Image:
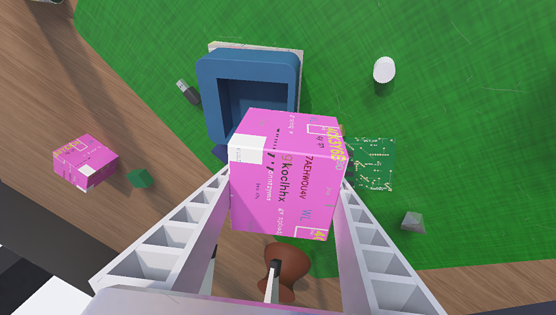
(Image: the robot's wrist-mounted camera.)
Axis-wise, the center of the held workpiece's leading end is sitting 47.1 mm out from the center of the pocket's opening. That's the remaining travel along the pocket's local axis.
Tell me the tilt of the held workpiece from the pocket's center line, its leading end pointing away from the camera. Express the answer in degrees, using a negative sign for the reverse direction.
7
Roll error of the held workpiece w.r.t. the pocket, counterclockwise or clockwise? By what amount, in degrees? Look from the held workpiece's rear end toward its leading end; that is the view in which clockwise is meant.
Clockwise, 3°
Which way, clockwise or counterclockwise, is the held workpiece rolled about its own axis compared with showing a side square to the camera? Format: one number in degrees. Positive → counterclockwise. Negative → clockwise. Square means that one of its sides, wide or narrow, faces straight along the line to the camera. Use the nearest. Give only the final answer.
0
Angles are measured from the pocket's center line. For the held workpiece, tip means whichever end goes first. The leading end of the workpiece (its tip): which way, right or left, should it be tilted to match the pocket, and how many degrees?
Right, 2°
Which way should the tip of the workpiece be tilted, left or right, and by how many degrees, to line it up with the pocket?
Right, 2 degrees
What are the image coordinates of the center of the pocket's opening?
[253, 114]
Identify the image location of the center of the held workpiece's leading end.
[288, 149]
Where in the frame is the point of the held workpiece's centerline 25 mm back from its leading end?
[286, 167]
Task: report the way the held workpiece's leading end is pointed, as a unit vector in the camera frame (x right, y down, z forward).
[0.08, -0.52, 0.85]
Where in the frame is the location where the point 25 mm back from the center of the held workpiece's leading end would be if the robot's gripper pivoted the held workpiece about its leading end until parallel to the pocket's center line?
[283, 170]
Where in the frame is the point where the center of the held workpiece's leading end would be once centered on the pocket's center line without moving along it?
[238, 141]
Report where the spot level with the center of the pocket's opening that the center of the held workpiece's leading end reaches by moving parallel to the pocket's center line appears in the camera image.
[294, 120]
